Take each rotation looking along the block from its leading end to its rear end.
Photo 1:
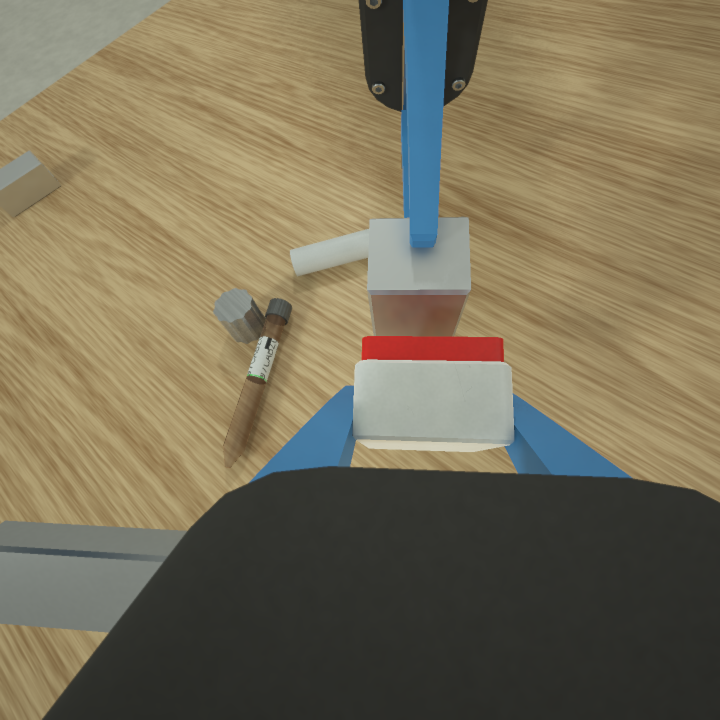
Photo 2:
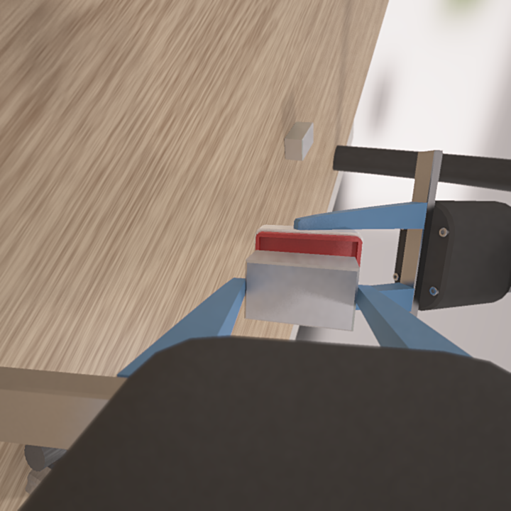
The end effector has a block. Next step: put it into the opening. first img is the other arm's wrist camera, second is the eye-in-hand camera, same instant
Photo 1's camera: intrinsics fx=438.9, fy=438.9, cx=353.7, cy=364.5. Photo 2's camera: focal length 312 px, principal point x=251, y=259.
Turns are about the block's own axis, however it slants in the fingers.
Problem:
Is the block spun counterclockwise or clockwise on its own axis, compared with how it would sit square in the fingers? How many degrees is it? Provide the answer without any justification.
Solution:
0.0°
